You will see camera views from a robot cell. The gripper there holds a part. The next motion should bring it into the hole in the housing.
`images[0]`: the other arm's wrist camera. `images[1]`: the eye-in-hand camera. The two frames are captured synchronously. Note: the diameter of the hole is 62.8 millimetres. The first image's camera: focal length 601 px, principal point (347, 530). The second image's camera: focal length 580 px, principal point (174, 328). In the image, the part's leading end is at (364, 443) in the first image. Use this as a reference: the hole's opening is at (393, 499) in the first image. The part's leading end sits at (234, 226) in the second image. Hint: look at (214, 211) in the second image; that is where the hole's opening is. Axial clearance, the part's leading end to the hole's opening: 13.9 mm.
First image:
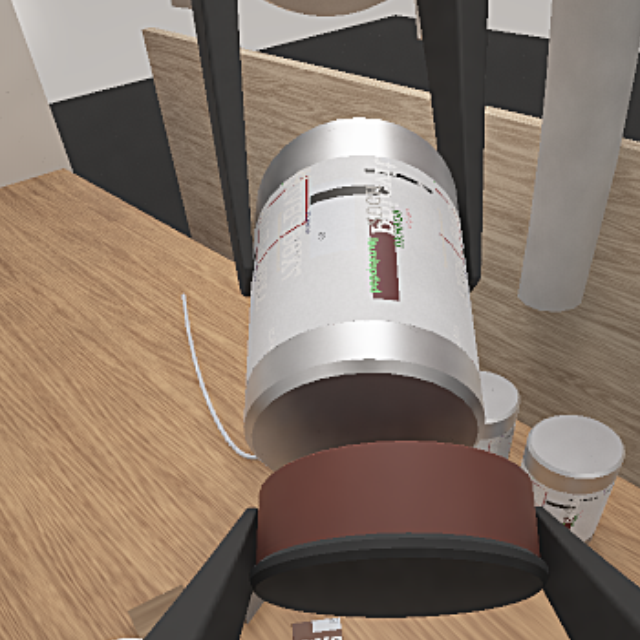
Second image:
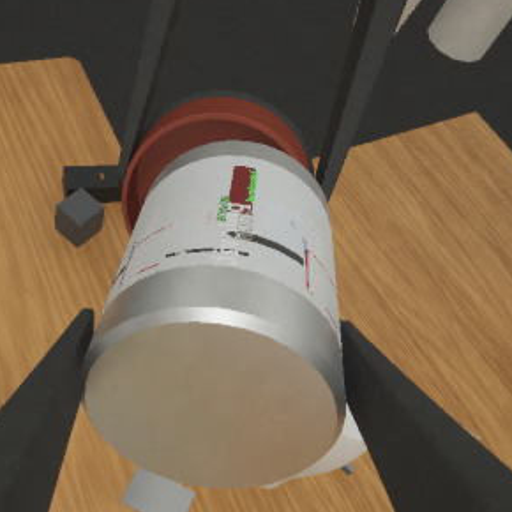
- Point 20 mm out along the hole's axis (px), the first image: (391, 427)
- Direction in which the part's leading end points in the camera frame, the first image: [0.02, 0.92, -0.39]
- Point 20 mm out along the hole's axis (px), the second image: (208, 237)
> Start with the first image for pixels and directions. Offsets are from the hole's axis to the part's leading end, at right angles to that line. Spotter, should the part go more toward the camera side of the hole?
No
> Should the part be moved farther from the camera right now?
Yes
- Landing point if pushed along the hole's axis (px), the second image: (237, 208)
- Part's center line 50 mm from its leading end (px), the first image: (359, 291)
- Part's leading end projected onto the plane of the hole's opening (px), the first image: (365, 495)
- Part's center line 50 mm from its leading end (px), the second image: (220, 327)
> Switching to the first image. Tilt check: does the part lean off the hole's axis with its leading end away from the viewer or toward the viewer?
Toward
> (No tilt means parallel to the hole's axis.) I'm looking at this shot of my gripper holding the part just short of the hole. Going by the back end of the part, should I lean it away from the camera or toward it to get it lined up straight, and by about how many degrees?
Toward the camera, 5°
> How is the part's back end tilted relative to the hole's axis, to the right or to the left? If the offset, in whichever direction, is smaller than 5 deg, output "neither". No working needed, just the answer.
neither
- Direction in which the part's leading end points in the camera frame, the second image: [0.15, -0.66, 0.74]
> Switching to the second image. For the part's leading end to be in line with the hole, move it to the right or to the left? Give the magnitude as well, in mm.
Left, 7.6 mm
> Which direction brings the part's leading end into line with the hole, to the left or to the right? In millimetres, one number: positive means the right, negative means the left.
-7.6
